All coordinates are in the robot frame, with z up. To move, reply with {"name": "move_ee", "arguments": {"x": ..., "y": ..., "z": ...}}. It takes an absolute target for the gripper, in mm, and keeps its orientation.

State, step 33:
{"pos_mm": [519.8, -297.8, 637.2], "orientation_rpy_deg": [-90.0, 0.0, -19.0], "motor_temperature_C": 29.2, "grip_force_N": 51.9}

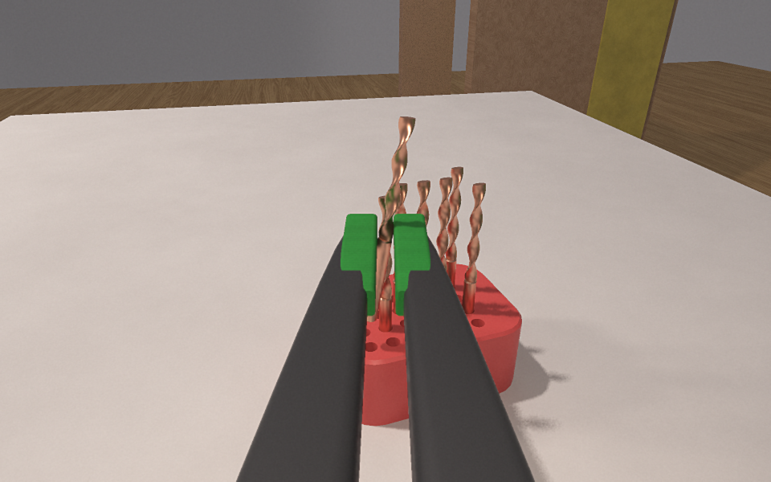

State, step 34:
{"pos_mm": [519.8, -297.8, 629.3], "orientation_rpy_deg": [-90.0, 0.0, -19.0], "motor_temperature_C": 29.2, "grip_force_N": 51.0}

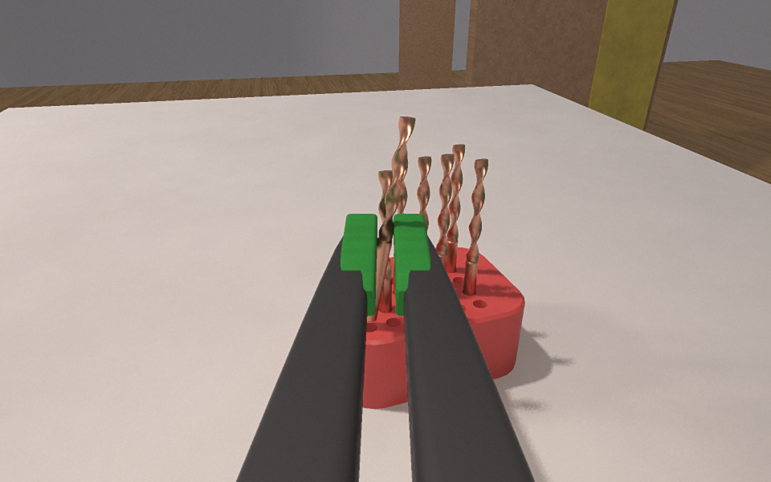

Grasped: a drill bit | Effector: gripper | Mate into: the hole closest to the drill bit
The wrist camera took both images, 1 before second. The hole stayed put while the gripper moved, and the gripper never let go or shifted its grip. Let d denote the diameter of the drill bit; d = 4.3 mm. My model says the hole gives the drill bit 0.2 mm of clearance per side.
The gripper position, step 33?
[519.8, -297.8, 637.2]
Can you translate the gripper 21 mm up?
{"name": "move_ee", "arguments": {"x": 519.8, "y": -297.8, "z": 650.3}}
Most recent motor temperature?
29.2 C
